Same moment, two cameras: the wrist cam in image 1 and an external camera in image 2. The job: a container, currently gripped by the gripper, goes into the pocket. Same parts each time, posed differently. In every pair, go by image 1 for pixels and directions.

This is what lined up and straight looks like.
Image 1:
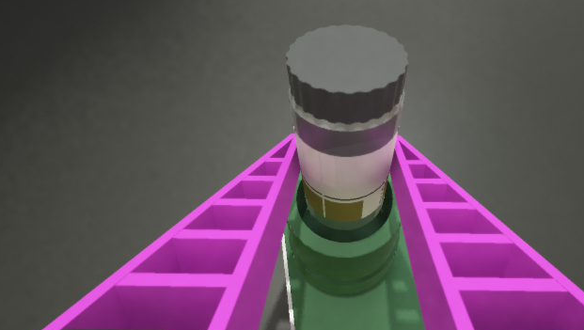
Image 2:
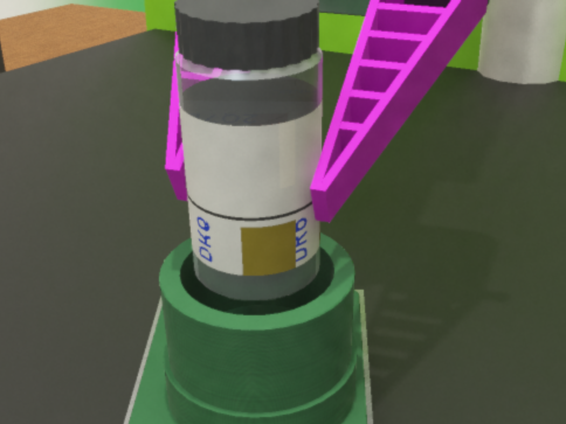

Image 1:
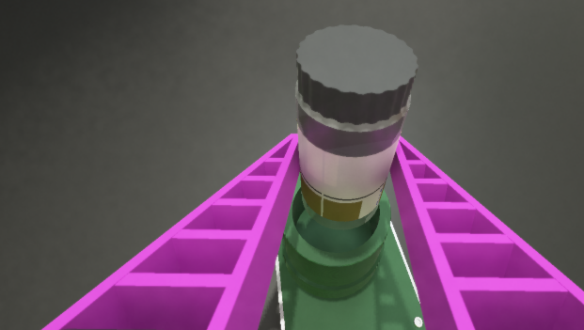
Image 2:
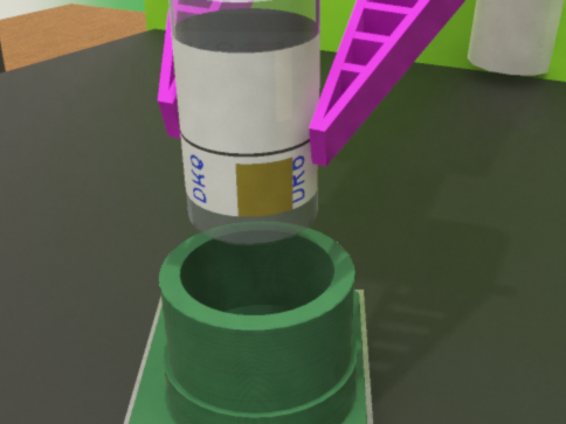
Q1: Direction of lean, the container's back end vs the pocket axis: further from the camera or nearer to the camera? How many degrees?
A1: 0°
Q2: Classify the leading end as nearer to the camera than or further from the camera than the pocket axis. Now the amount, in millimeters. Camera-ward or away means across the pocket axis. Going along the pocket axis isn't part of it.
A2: Nearer, 2.0 mm
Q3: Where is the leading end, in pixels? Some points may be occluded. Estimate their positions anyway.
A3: [340, 193]
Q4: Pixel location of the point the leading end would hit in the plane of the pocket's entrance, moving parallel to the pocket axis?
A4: [338, 211]

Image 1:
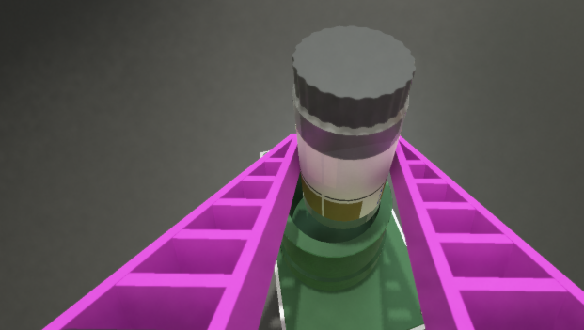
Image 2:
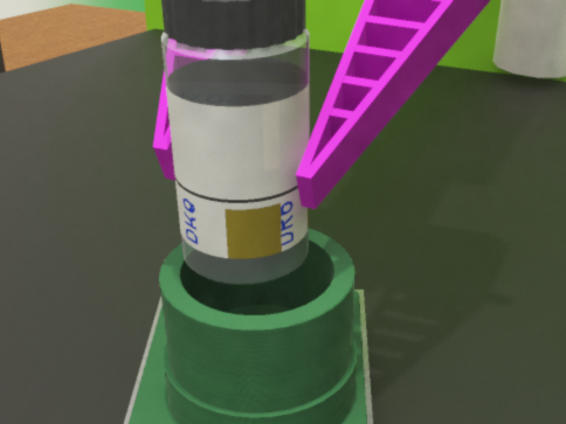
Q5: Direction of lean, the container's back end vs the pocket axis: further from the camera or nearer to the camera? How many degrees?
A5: 0°
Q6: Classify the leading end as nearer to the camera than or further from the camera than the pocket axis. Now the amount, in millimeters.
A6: Nearer, 0.8 mm
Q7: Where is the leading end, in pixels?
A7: [342, 192]
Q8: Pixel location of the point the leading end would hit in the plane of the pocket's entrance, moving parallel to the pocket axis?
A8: [341, 197]

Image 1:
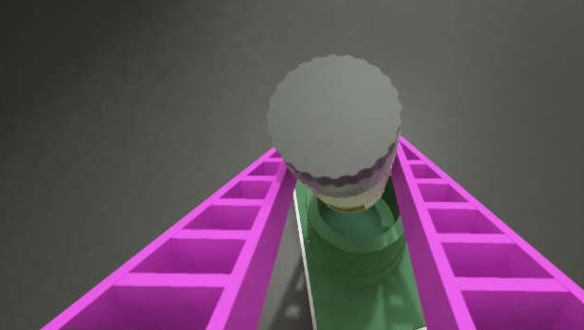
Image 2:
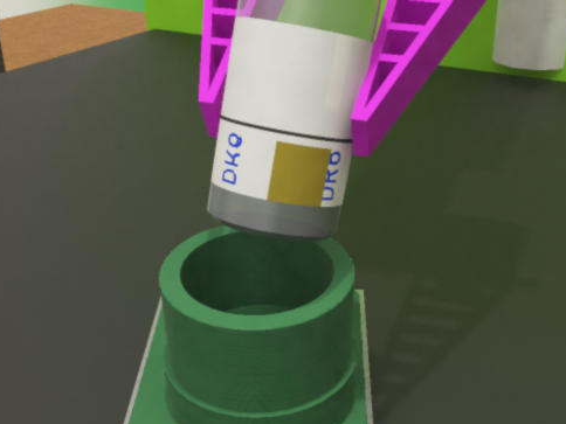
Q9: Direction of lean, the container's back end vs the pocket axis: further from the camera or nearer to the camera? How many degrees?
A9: Nearer, 22°
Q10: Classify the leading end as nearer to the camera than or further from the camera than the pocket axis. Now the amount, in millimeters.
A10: Further, 1.9 mm
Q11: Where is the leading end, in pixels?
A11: [350, 175]
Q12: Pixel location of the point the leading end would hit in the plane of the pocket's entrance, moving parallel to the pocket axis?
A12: [349, 193]
